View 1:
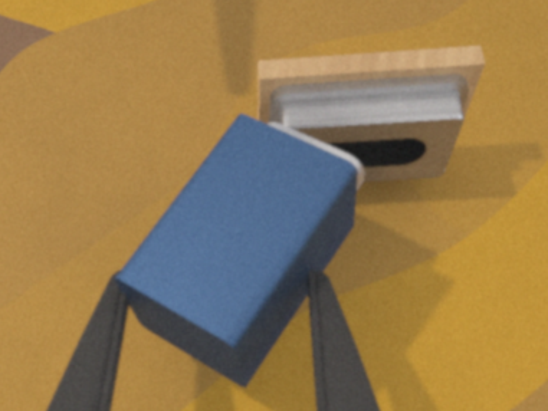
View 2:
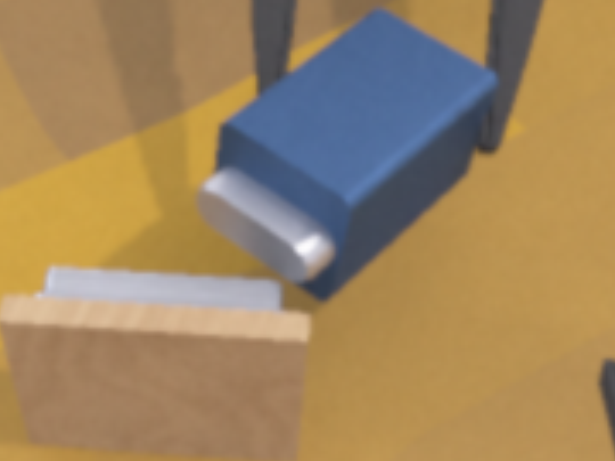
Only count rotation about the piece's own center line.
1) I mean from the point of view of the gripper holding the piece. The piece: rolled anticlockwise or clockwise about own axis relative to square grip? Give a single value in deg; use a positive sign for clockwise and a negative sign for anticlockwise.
-6
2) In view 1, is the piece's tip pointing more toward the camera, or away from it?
Away
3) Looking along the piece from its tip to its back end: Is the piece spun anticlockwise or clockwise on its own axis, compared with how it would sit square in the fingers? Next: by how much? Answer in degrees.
6° clockwise
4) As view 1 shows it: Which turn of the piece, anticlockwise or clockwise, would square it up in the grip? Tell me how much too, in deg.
6° clockwise
